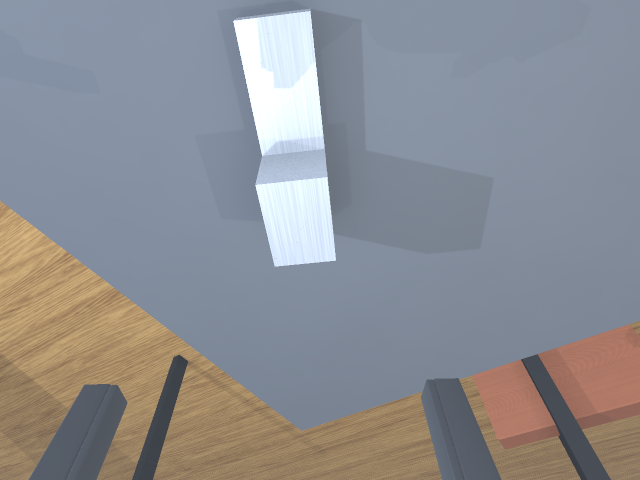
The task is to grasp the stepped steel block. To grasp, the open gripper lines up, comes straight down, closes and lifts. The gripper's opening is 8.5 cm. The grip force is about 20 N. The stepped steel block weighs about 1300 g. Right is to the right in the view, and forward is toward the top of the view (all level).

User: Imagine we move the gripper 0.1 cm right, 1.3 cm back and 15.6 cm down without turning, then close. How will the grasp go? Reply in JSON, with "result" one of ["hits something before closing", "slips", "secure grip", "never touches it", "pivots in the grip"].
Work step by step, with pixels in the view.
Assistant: Open fingertips: (228, 177) and (361, 177)
Their height above the table: 2.1 cm
Way in: clear.
The fingers overlap it by 3.0 cm from their tips.
Width at the pads: 4.1 cm
Once gripped, the pads press on it about 5° from head-on.
Weight: about 1300 g
Center of mass: (296, 178), 0.1 cm horizontally from the middle of where it's gripped
The pads can hold that.
Answer: {"result": "secure grip"}
